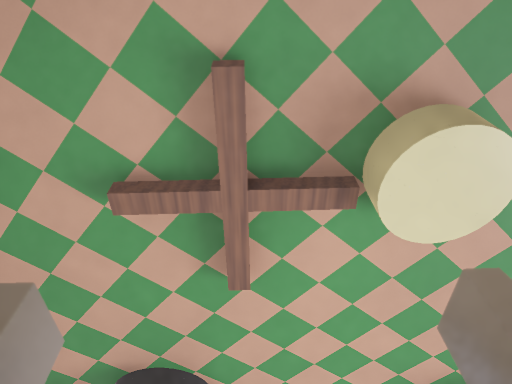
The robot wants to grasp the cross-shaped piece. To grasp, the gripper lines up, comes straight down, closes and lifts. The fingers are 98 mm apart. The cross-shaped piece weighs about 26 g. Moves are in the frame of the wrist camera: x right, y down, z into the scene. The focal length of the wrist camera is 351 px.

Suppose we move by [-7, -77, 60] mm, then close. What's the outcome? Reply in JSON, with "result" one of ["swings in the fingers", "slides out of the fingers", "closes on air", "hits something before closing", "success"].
{"result": "closes on air"}

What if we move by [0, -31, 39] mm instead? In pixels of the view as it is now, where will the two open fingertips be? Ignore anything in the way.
[115, 187] and [388, 180]

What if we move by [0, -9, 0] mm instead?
[50, 276] and [448, 264]

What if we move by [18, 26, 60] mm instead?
[179, 325] and [413, 317]

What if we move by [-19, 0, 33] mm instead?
[52, 280] and [341, 271]

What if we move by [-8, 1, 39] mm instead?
[92, 279] and [367, 270]

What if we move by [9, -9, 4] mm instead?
[97, 274] and [474, 263]
